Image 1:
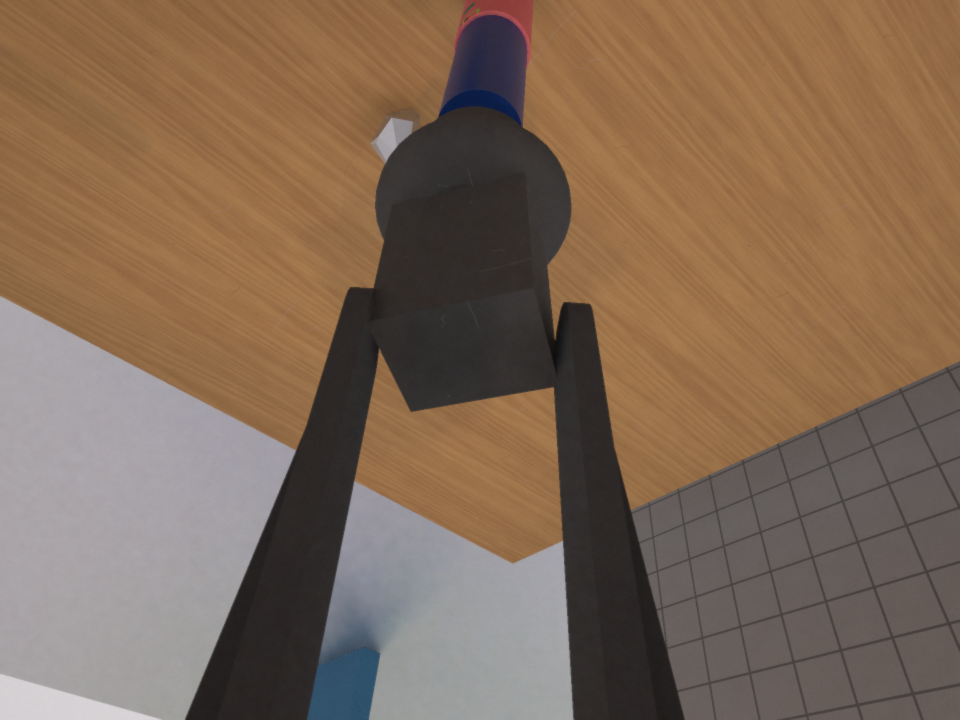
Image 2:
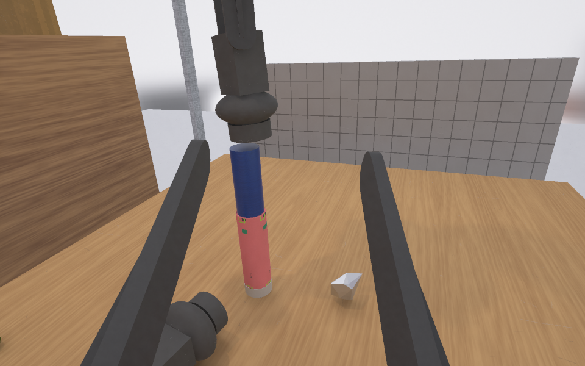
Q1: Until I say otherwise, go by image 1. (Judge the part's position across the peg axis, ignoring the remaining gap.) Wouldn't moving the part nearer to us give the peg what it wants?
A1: Yes
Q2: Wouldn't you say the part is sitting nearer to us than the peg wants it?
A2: No
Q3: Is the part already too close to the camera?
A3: No
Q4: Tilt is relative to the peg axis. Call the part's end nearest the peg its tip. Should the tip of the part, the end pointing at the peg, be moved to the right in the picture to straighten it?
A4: Yes
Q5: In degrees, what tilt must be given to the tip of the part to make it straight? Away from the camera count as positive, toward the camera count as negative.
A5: -3°
